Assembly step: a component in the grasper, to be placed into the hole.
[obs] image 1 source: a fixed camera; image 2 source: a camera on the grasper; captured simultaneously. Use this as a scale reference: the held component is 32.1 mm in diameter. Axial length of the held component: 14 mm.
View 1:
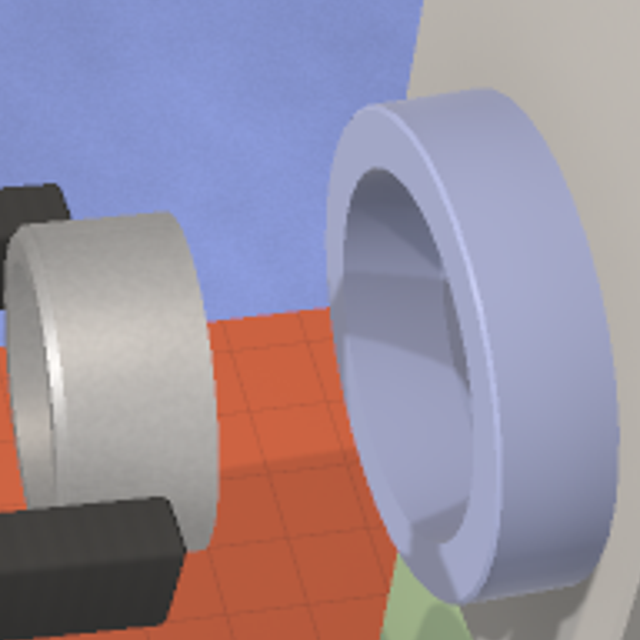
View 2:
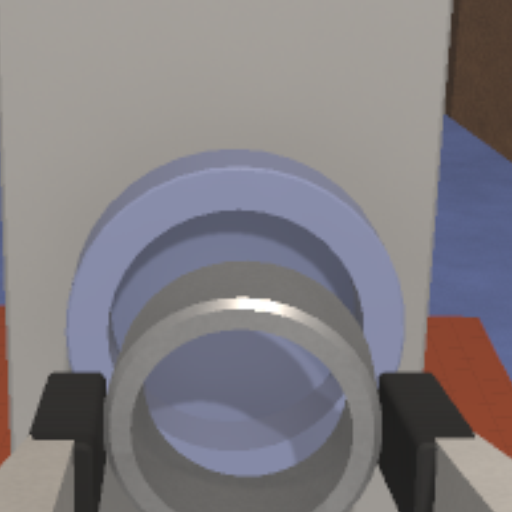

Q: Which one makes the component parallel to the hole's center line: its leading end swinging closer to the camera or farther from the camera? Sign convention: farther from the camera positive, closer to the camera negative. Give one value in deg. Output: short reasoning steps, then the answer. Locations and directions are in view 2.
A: Leading end at (245, 384)
10 mm back along its center line: (242, 417)
If it were straight, that would be at (249, 418)
The difference has a component of 1.1 px closer to the camera
At about 7.83 px/mm, that's 1.1 / 7.83 = 0.1 mm
Its rear end leans asin(0.1 / 10) = 1° that way, so its leading end points farther from the camera
Final answer: -1
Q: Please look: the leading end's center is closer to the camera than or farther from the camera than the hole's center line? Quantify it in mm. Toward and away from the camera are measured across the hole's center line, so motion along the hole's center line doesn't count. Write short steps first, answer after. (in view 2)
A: View 2: leading end at (245, 384), hole at (236, 334)
View 1: leading end at (182, 380), hole at (405, 355)
Let g be the gap along the axis, d the offset away from view 2's camera, and s the offset to the right in view 2
s ≈ 0.3 mm
In view 2 it looks 6.2 mm out along the axis: 0.36 g + 0.93 d = 6.2
In view 1 it looks 20.6 mm out along the axis: 0.96 g + 0.2 d - 0.21 s = 20.6
Solving: g = 21.9 mm, d = -1.8 mm
Final answer: Closer, 1.8 mm
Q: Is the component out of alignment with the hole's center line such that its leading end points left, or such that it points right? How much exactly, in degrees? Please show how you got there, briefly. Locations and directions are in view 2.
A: Leading end at (245, 384)
10 mm back along its center line: (242, 417)
If it were straight, that would be at (249, 418)
The difference has a component of 7.0 px left
At about 8.56 px/mm, that's 7.0 / 8.56 = 0.8 mm
Its rear end leans asin(0.8 / 10) = 5° that way, so its leading end points right
Final answer: Right, 5°
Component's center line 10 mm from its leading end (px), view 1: (76, 390)
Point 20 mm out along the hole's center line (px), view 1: (201, 389)
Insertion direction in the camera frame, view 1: [0.98, -0.16, 0.09]
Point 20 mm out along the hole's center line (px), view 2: (243, 391)
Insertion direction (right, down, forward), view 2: [-0.03, -0.33, 0.94]
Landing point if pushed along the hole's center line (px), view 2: (236, 322)
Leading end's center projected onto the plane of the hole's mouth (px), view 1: (407, 343)
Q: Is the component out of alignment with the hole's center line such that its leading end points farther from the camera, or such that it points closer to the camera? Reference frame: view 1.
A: Closer
